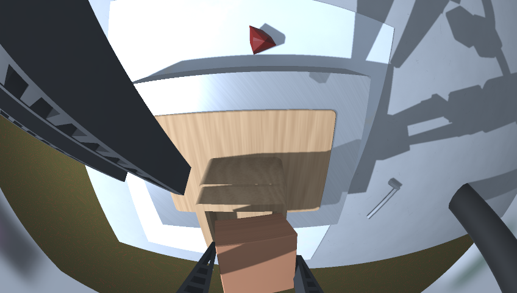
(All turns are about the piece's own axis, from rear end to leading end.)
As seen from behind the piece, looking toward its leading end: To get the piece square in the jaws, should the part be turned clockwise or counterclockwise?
clockwise

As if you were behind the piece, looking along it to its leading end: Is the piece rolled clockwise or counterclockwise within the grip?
counterclockwise

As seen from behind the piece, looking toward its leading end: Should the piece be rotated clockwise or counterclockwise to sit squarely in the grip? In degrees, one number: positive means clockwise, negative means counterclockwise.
+17
